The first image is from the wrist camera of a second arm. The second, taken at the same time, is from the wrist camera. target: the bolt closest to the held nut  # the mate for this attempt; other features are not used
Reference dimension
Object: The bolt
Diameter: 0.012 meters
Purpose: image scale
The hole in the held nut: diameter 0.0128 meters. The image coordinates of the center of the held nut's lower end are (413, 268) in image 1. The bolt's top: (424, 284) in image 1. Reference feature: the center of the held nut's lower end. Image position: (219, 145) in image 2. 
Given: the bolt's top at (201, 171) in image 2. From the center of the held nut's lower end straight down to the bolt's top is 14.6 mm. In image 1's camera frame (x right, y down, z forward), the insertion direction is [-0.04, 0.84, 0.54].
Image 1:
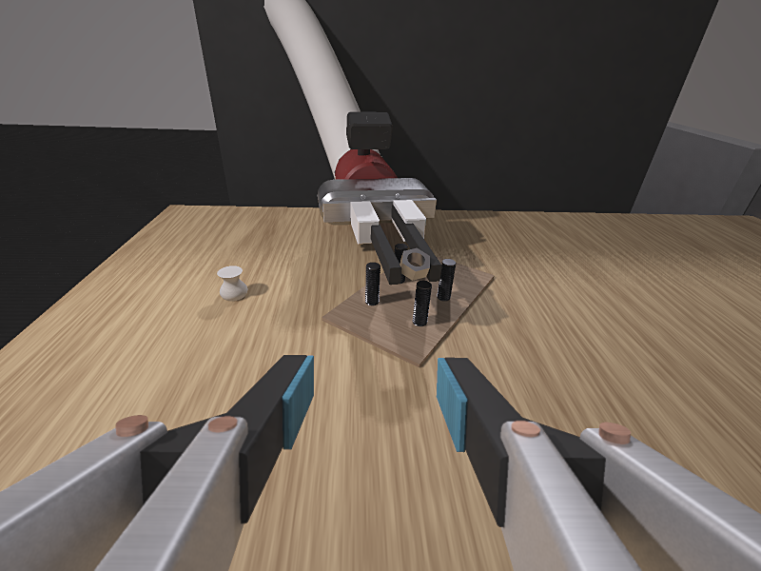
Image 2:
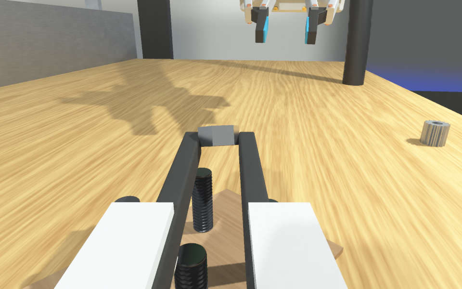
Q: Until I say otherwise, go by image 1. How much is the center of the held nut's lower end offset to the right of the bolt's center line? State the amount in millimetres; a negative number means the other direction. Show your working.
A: Lower end at (413, 268), bolt at (424, 284)
Gap along the axis ≈ 14.6 mm
Pushed straight on, it lands at (411, 286)
Its miss has a component of 12.6 px left
Scale that way ≈ 1.36 px/mm
Offset = 12.6 / 1.36 = 9.3 mm
So: -9.3
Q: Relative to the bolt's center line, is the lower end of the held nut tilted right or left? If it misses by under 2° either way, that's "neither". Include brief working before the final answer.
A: Lower end at (413, 268)
10 mm back along its center line: (416, 259)
If it were straight, that would be at (414, 256)
The difference has a component of 2.4 px right
At about 1.44 px/mm, that's 2.4 / 1.44 = 1.7 mm
Its rear end leans asin(1.7 / 10) = 10° that way, so its lower end points left
So: Left
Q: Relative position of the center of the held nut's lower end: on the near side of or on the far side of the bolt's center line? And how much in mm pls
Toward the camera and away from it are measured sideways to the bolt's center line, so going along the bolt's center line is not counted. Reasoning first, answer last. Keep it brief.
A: Image 1: lower end at (413, 268), bolt at (424, 284)
Image 2: lower end at (219, 145), bolt at (201, 171)
Let g be the gap along the axis, d the offset away from image 1's camera, and s the offset to the right in image 1
s ≈ -9.2 mm
In image 1 it looks 9.9 mm out along the axis: 0.85 g + 0.53 d + 0.01 s = 9.9
In image 2 it looks 13.2 mm out along the axis: 0.9 g - 0.4 d + 0.19 s = 13.2
Solving: g = 14.6 mm, d = -4.5 mm
So: Near side, 4.5 mm
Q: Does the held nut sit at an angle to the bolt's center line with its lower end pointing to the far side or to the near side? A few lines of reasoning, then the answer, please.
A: If it were straight, the held nut would be seen about 60° from end-on
It's seen about 42° from end-on
Its rear end leans 60 - 42 = 18° to the near side, so its lower end points to the far side
So: Far side
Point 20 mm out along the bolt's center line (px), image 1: (427, 260)
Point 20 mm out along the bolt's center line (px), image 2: (199, 137)
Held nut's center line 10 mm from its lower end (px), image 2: (218, 126)
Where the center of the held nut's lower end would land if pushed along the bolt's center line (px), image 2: (220, 170)
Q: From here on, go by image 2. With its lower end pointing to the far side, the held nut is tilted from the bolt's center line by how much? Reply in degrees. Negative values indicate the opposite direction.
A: -21
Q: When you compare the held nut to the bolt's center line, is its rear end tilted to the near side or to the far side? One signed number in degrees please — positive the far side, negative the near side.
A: 21
